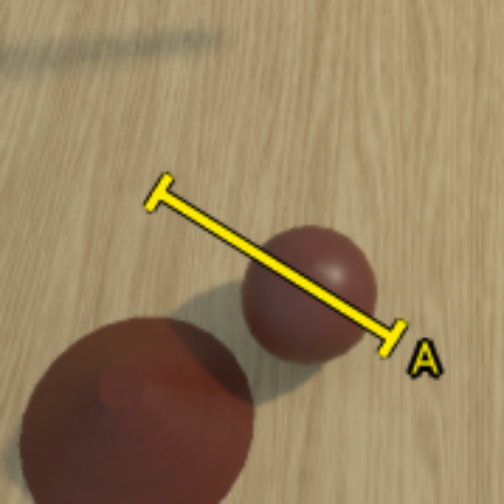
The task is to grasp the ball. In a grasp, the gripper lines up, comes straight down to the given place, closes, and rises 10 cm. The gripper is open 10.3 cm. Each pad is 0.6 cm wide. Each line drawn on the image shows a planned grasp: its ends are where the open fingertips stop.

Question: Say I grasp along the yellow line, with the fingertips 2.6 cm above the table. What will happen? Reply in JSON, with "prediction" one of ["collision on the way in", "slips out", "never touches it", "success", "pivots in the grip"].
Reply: {"prediction": "success"}
